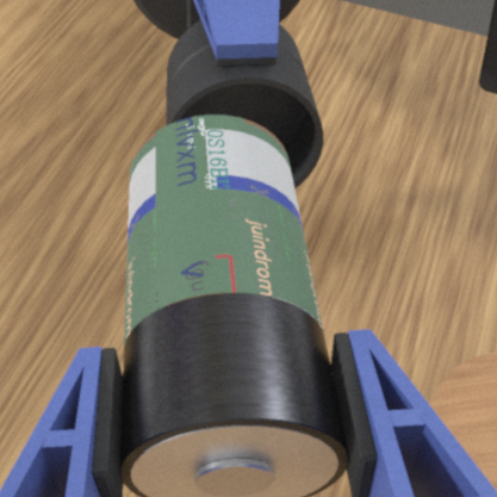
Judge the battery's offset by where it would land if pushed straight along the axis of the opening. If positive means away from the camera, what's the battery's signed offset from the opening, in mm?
-7.5 mm

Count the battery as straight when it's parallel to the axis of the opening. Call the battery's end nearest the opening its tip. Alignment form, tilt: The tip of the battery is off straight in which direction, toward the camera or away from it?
The tip is off straight by 7.0° toward the camera.

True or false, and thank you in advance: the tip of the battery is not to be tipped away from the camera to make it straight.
False

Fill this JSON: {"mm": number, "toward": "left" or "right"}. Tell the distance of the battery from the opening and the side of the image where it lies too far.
{"mm": 8.3, "toward": "left"}
